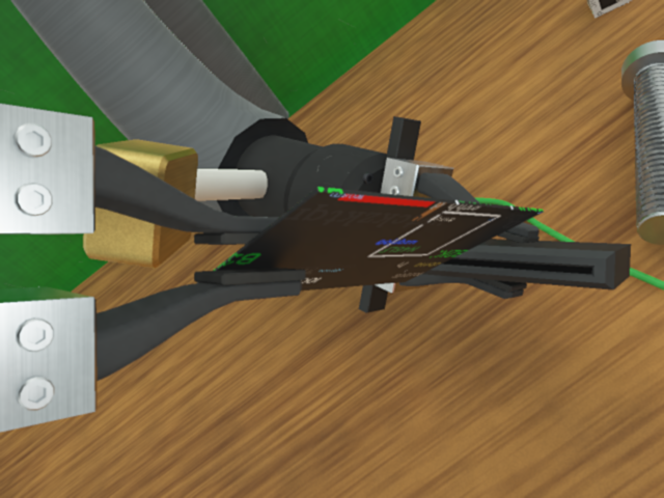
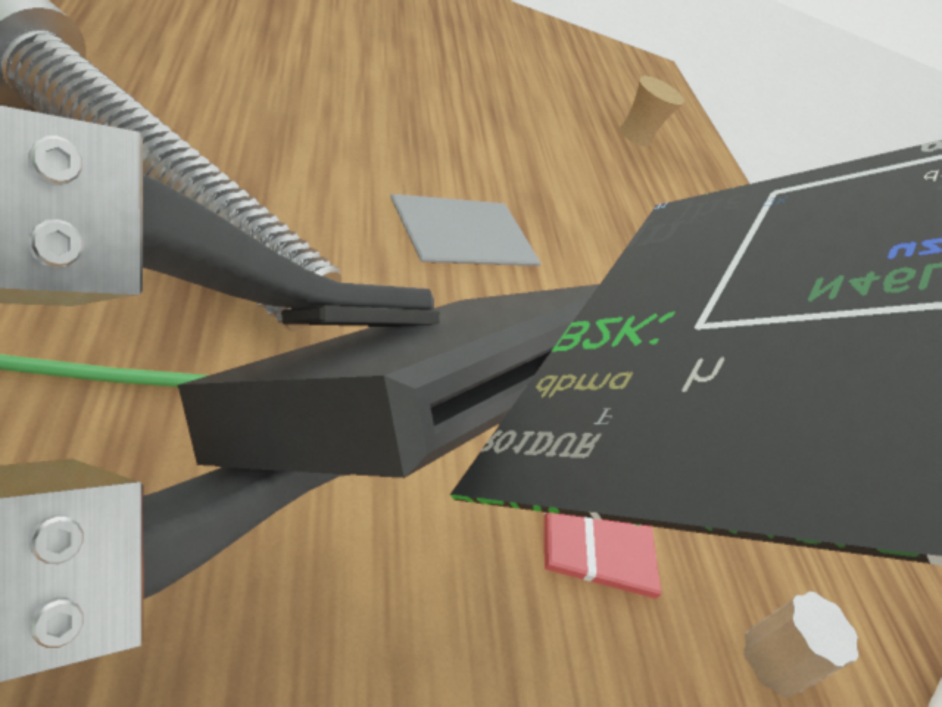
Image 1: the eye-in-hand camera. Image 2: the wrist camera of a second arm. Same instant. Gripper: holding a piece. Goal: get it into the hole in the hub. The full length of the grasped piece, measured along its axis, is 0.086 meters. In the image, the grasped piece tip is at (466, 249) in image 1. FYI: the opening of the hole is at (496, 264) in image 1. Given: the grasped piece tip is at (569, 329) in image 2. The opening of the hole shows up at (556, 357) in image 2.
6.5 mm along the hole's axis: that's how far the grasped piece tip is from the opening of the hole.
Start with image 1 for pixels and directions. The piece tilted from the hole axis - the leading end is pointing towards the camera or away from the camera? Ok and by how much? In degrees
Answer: Towards, 10°
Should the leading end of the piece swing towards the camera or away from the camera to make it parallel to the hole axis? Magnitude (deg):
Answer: Away, 10°
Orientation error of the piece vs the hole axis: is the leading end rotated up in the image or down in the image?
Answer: Down
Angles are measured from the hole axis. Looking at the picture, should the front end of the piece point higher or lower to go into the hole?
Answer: higher
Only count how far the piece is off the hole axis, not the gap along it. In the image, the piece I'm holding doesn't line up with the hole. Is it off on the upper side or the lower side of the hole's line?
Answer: upper
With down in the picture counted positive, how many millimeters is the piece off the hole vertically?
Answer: -6.7 mm
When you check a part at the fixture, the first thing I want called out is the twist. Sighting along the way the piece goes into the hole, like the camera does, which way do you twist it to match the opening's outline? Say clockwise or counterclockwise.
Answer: clockwise
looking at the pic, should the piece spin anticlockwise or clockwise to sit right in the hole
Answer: clockwise
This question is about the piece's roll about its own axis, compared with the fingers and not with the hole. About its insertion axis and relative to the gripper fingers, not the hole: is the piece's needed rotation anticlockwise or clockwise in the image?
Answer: clockwise
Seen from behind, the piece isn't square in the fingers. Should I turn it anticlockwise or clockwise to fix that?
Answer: clockwise
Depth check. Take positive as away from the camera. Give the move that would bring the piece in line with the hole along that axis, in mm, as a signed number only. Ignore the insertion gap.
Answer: -5.7
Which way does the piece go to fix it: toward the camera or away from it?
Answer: Toward the camera, 5.7 mm.
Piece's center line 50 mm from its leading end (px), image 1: (358, 251)
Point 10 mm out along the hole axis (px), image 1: (485, 267)
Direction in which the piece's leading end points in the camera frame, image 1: [0.72, -0.01, 0.69]
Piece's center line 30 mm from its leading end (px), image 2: (821, 304)
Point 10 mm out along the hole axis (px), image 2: (625, 353)
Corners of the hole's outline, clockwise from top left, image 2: (435, 407), (633, 313), (635, 325), (439, 426)
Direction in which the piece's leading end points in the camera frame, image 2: [-0.68, 0.06, 0.73]
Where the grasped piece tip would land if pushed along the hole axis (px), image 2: (524, 332)
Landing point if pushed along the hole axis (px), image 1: (474, 248)
